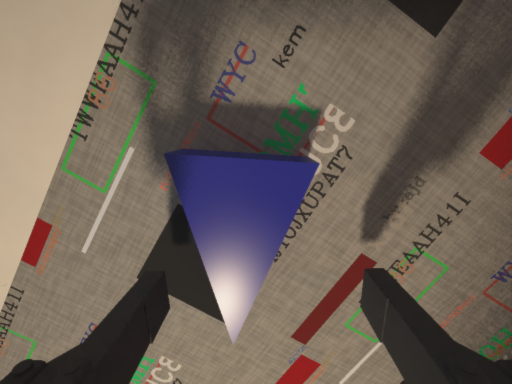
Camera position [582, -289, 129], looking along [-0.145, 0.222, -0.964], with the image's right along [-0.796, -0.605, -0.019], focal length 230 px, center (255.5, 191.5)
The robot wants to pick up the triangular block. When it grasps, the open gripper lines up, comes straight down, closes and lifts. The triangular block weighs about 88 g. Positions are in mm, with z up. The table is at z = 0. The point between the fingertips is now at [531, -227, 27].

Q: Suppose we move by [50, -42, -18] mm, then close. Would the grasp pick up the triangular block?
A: Yes

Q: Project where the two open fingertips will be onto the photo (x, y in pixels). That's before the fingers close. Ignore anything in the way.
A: [142, 164] and [334, 159]

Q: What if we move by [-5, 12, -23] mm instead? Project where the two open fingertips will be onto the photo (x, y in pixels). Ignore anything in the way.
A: [178, 281] and [337, 280]

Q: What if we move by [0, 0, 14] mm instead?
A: [155, 310] and [375, 308]

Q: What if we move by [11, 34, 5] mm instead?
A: [113, 328] and [304, 327]

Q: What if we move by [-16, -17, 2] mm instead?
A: [210, 286] and [411, 284]

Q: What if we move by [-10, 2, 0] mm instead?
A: [181, 302] and [373, 301]
